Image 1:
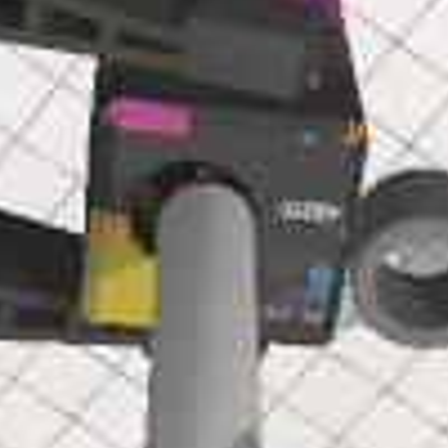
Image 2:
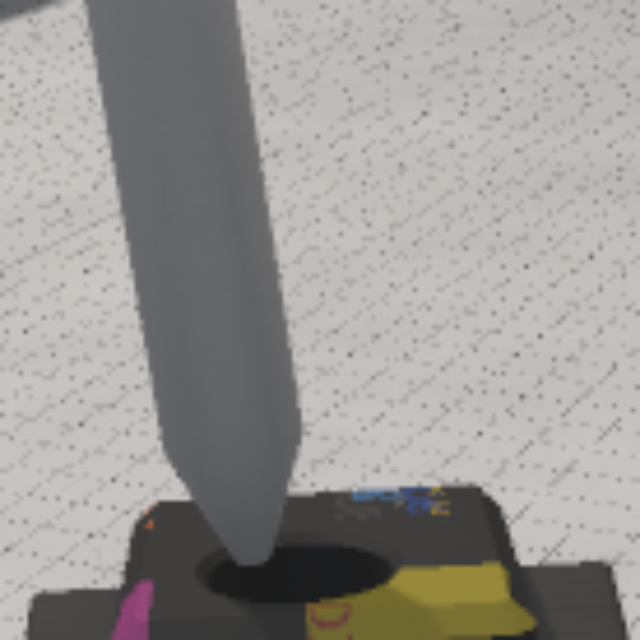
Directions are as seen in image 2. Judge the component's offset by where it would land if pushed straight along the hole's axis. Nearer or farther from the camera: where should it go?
nearer
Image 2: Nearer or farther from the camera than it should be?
farther
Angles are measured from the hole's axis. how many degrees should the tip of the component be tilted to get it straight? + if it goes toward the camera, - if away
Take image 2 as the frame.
+2°
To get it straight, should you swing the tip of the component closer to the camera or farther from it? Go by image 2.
closer
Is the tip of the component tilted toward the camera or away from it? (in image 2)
away
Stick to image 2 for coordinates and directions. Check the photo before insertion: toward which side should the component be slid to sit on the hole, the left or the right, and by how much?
The right, 3.6 mm
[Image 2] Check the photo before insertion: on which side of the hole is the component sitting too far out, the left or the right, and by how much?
The left, 3.6 mm
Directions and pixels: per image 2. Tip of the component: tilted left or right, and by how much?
Right by 5°
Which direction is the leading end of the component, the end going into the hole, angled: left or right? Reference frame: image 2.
right
